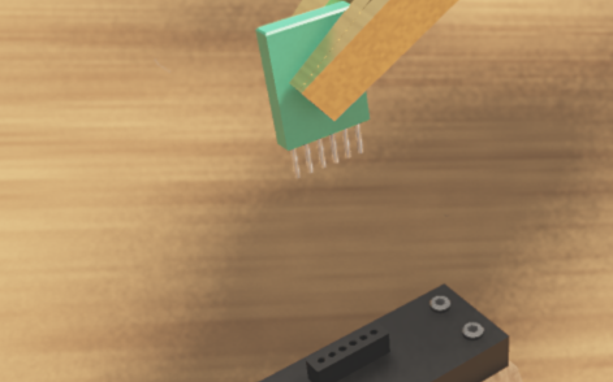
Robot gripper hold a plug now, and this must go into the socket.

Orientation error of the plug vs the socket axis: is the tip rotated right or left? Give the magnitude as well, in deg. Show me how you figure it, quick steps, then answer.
Tip at (329, 164)
20 mm back along its center line: (312, 55)
If it were straight, that would be at (319, 60)
The difference has a component of 7.0 px left
At about 6.25 px/mm, that's 7.0 / 6.25 = 1.1 mm
Its back end leans asin(1.1 / 20) = 3° that way, so its tip points right
Answer: right, 3°
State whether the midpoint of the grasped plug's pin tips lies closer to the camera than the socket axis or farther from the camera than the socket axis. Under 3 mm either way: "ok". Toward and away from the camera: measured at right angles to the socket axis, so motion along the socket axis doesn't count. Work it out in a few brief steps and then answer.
Tip at (329, 164), socket at (347, 345)
Gap along the axis ≈ 43.6 mm
Pushed straight in, it lands at (347, 345)
Its miss has a component of 0.1 px closer to the camera
Scale that way ≈ 3.47 px/mm
Offset = 0.1 / 3.47 = 0.0 mm
Answer: ok
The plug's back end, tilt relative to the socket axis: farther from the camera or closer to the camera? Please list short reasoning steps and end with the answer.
If it were straight, the plug would be seen about 56° from end-on
It's seen about 62° from end-on
Its back end leans 62 - 56 = 6° farther from the camera, so its tip points closer to the camera
Answer: farther
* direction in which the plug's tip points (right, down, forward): [0.08, 0.82, 0.56]
